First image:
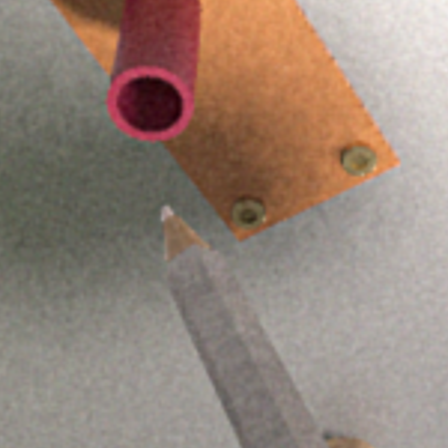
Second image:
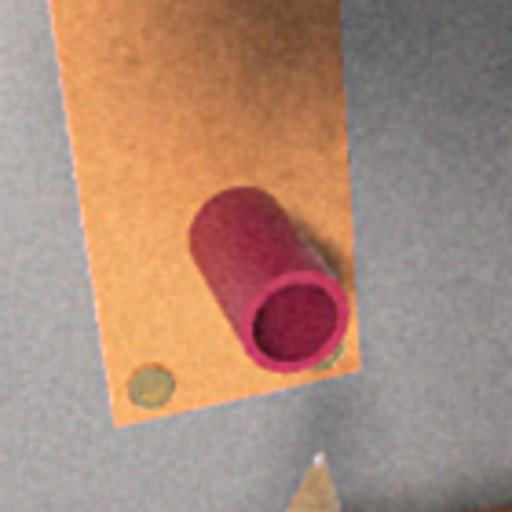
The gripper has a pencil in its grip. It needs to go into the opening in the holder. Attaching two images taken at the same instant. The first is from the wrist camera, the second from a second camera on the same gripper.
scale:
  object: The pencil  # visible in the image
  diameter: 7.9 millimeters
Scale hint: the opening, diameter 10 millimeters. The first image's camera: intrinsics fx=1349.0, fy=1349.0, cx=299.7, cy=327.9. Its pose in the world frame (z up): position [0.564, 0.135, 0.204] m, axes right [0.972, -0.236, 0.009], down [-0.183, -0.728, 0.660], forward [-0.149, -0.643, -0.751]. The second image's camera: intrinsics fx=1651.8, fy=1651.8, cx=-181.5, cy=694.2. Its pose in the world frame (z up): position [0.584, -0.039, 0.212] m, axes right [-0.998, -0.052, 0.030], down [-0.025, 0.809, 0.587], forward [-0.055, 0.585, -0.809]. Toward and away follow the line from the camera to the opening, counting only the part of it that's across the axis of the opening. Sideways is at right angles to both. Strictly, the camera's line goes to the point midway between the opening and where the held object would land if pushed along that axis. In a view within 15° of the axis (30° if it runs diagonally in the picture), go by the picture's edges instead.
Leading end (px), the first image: [163, 208]
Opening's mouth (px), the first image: [150, 104]
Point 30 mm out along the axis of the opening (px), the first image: [133, 226]
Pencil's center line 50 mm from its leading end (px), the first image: [274, 428]
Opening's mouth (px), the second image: [294, 323]
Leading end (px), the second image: [321, 454]
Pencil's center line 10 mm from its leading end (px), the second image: [314, 504]
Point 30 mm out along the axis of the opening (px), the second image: [371, 441]
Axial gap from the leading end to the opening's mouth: 29.8 mm
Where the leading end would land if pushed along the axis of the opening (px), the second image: [251, 335]
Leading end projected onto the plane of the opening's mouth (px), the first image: [177, 87]
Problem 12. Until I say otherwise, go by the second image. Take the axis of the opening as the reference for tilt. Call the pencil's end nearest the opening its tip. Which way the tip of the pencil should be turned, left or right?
It should be turned to the left.
